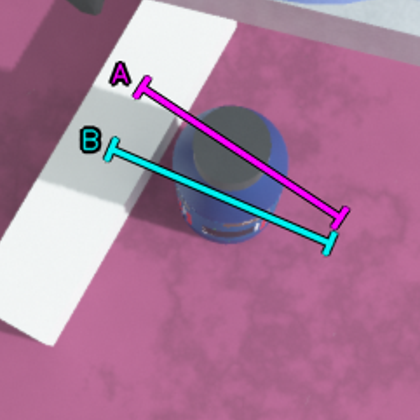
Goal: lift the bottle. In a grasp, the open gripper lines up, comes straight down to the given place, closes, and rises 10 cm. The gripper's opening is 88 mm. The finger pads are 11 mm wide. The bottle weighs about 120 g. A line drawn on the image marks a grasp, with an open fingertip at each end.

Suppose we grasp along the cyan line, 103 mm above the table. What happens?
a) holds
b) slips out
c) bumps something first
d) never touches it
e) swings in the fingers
b
